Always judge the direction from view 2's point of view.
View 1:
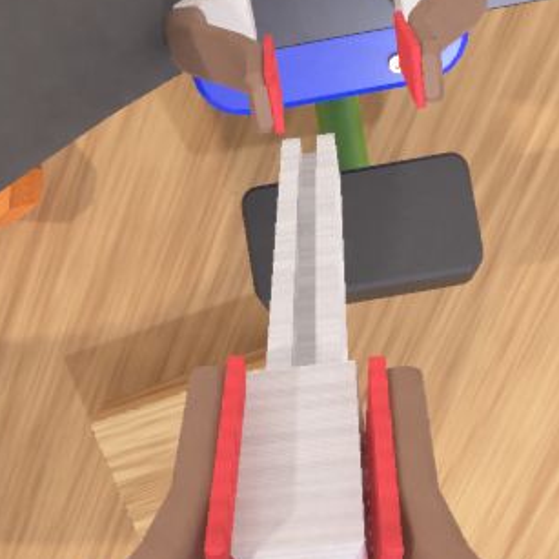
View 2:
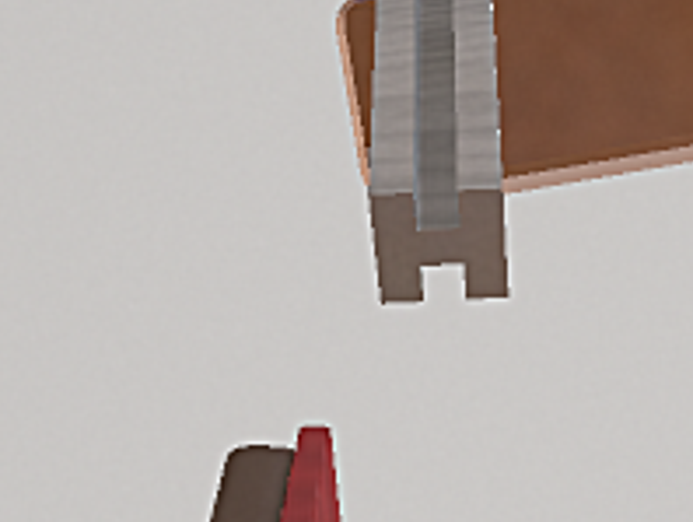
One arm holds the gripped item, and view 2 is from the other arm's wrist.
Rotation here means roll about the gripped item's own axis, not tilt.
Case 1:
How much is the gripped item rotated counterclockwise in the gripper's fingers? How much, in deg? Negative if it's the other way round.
-8

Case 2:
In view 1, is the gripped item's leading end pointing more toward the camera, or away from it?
away

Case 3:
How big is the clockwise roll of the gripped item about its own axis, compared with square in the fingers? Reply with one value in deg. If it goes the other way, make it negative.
+8
